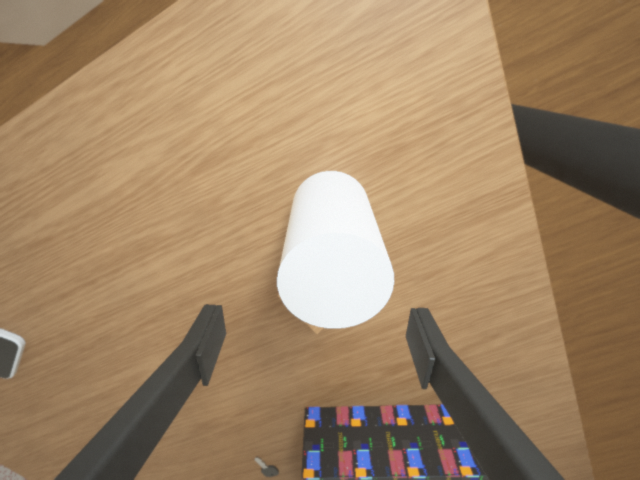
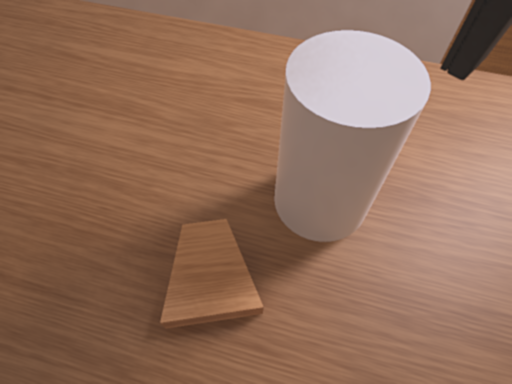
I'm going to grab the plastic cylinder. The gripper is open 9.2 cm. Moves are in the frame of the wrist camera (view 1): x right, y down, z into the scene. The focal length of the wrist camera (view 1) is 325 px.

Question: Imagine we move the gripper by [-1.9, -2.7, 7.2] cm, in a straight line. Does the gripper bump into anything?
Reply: Yes.

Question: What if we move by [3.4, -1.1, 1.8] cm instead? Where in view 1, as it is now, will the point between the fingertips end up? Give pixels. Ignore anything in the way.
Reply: [377, 293]

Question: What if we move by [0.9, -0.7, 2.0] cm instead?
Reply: [333, 299]
